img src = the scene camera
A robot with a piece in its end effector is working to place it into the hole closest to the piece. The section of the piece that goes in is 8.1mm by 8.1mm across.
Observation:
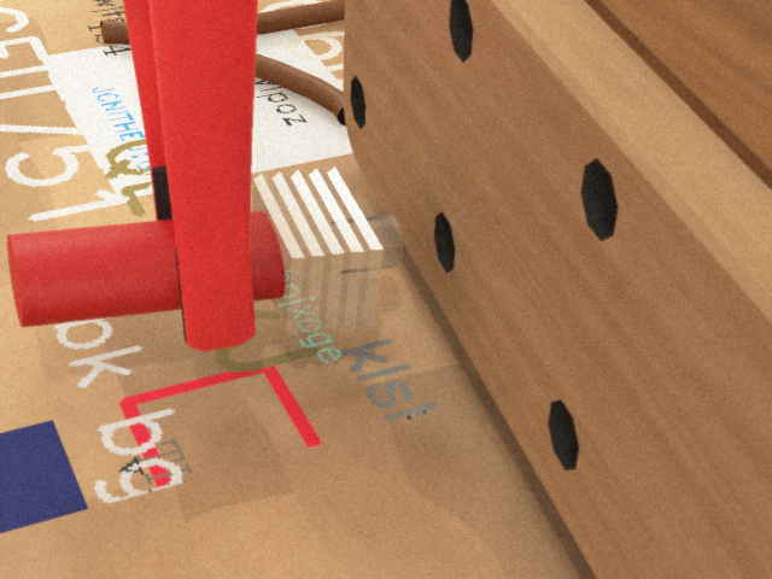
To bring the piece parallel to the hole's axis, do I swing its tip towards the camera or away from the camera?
Towards
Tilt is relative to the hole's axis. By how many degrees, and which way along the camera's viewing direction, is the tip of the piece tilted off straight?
3° away from the camera
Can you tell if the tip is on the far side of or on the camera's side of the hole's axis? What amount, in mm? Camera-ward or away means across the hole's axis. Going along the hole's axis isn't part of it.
4 mm to the far side
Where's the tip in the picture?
(394, 241)
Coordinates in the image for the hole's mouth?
(444, 242)
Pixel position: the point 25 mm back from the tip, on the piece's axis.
(242, 256)
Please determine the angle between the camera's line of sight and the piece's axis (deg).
71
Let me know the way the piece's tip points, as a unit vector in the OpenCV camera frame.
[0.94, -0.11, 0.32]
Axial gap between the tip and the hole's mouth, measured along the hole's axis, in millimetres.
7 mm
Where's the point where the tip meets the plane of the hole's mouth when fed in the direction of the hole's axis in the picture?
(435, 235)
